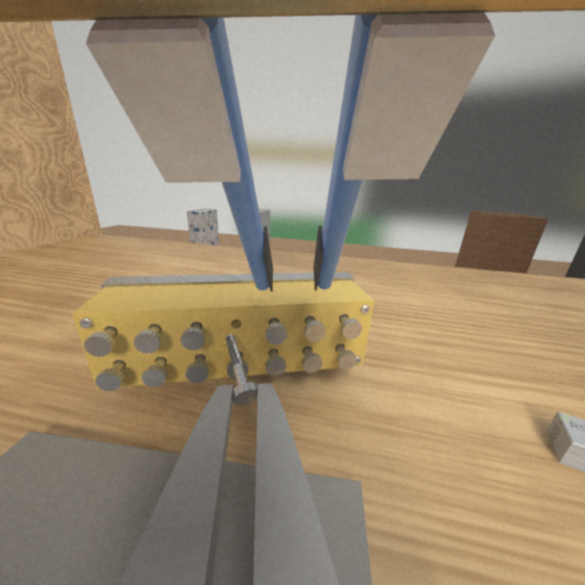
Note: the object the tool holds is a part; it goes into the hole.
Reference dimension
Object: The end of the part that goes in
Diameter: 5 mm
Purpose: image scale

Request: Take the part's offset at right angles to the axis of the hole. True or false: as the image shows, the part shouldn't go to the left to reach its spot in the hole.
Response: True

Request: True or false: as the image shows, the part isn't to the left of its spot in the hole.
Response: False

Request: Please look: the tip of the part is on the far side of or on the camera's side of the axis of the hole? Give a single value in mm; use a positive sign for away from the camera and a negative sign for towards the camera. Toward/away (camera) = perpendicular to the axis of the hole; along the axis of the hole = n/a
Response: 4

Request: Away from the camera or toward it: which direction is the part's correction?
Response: Toward the camera.

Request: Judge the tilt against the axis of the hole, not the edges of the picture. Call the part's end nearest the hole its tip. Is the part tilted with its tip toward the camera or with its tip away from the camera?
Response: It's tilted 15° with its tip toward the camera.

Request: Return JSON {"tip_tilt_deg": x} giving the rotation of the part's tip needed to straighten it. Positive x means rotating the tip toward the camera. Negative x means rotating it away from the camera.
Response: {"tip_tilt_deg": -15}

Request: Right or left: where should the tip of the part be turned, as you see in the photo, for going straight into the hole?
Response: right

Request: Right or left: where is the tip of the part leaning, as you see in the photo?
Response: left

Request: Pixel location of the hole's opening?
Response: x=236, y=324

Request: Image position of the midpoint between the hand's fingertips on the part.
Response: x=245, y=388

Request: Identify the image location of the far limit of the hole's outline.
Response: x=236, y=329

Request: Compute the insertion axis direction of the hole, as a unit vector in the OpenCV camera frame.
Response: [-0.18, -0.39, 0.90]

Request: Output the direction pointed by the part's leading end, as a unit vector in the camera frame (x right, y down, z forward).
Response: [-0.37, -0.60, 0.71]

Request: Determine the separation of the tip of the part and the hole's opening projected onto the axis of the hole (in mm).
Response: 8

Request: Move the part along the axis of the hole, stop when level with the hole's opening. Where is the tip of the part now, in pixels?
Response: x=230, y=330
